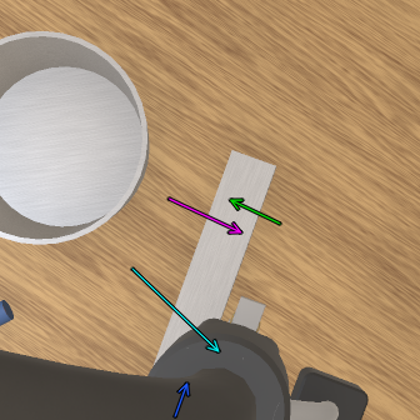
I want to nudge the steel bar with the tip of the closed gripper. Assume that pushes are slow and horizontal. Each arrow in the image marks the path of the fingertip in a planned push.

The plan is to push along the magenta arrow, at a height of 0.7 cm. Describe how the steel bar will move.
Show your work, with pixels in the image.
The push goes from [169, 198] to [240, 232].
In the image, it goes mostly right.
The center of mass is at [213, 270].
The push's line passes above the center of mass.
Pushing right, above the center of mass, turns it clockwise.
Answer: It slides, and turns clockwise by about 20° (seen from above).
